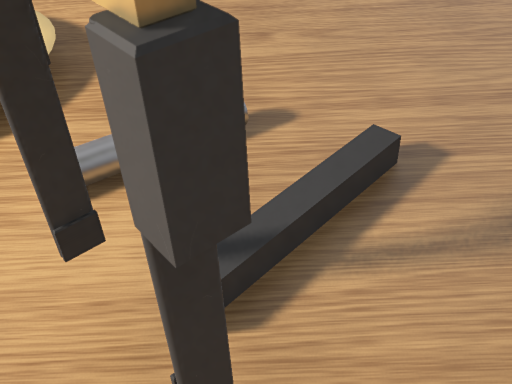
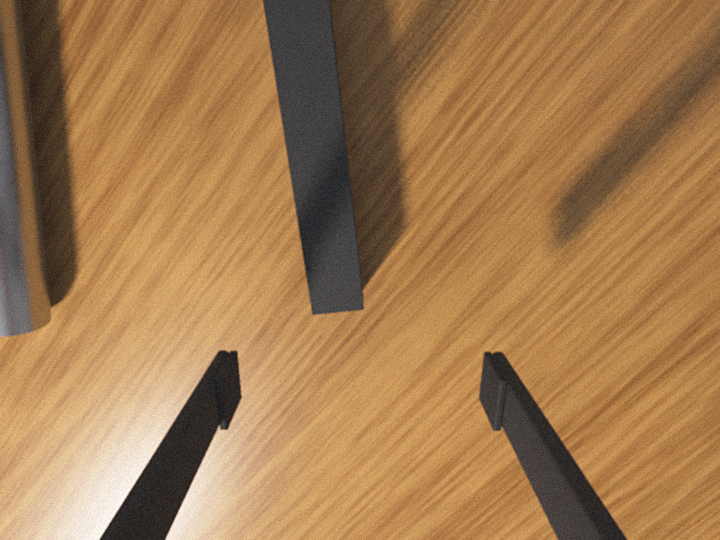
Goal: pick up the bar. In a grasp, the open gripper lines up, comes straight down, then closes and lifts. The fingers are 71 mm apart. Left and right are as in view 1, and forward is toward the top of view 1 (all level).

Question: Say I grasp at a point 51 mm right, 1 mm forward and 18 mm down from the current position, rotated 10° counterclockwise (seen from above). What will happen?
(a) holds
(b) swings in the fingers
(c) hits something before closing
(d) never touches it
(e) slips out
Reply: c
